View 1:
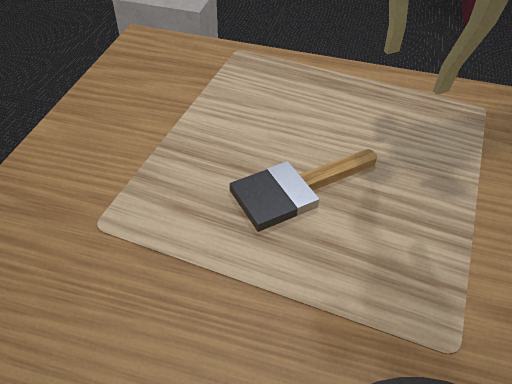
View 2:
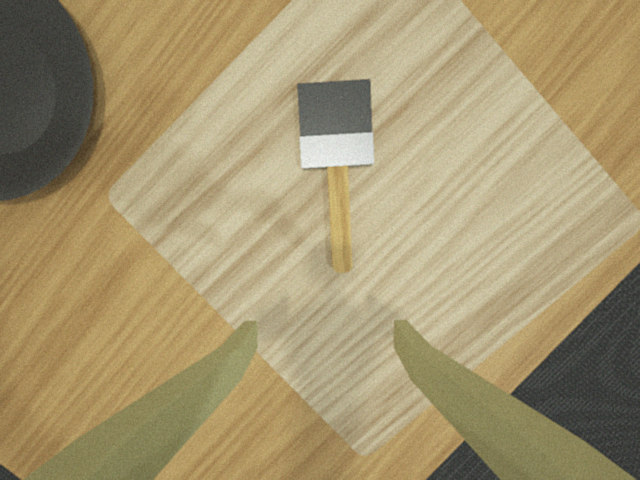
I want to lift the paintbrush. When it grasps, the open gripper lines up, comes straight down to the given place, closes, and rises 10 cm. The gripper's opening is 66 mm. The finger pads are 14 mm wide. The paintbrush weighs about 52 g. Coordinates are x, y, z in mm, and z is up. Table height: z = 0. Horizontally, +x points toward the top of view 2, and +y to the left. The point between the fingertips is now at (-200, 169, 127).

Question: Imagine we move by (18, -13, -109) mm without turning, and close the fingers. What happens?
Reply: The fingers miss it, and close on air.
